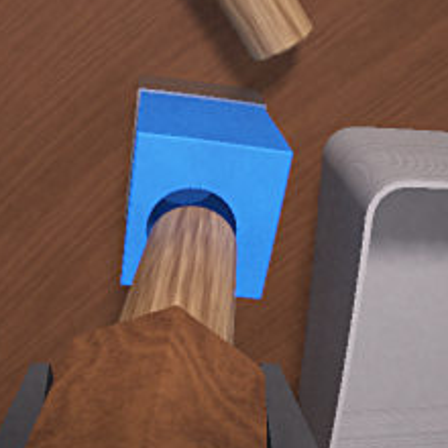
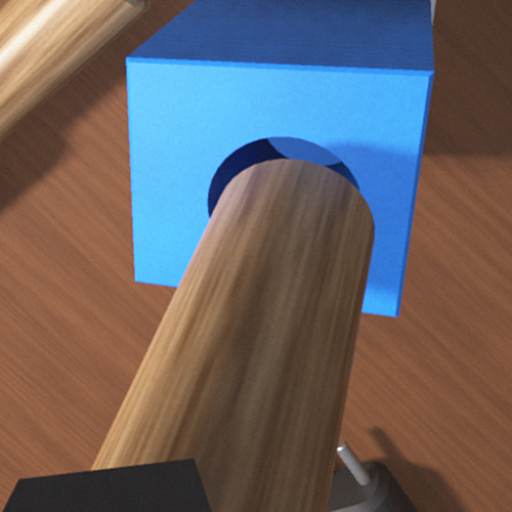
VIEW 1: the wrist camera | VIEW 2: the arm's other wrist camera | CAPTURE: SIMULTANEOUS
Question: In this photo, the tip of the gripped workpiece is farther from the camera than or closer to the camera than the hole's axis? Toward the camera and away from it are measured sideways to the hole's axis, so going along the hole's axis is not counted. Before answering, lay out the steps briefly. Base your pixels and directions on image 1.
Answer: Image 1: leading end at (192, 246), hole at (191, 230)
Image 2: leading end at (294, 223), hole at (283, 209)
Let g be the gap along the axis, d the offset away from image 1's camera, and s the offset to the right in image 1
s ≈ -0.3 mm
In image 1 it looks 5.0 mm out along the axis: 0.42 g + 0.91 d = 5.0
In image 2 it looks 1.7 mm out along the axis: 0.45 g - 0.43 d - 0.79 s = 1.7
Solving: g = 5.9 mm, d = 2.8 mm
Answer: Farther
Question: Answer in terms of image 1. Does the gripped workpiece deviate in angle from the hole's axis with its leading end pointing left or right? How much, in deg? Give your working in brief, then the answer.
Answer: Leading end at (192, 246)
50 mm back along its center line: (175, 331)
If it were straight, that would be at (203, 341)
The difference has a component of 26.3 px left
At about 4.35 px/mm, that's 26.3 / 4.35 = 6.0 mm
Its back end leans asin(6.0 / 50) = 7° that way, so its leading end points right
Answer: 7 degrees right
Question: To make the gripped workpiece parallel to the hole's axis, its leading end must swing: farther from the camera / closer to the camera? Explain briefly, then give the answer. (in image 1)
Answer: If it were straight, the gripped workpiece would be seen about 26° from end-on
It's seen about 23° from end-on
Its back end leans 26 - 23 = 3° closer to the camera, so its leading end points farther from the camera
Answer: Closer
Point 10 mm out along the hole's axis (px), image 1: (193, 244)
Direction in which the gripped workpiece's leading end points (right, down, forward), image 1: [0.13, -0.54, 0.83]
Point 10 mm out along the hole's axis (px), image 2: (274, 234)
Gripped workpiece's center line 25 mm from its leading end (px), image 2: (264, 317)
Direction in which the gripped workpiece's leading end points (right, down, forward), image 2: [0.34, -0.56, 0.75]
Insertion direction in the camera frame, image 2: [0.32, -0.45, 0.83]
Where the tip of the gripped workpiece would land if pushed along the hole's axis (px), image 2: (298, 209)
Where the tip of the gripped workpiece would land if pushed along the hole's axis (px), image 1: (191, 238)
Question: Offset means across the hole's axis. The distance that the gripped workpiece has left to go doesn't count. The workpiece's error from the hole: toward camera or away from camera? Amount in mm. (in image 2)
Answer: Toward camera, 1.0 mm.
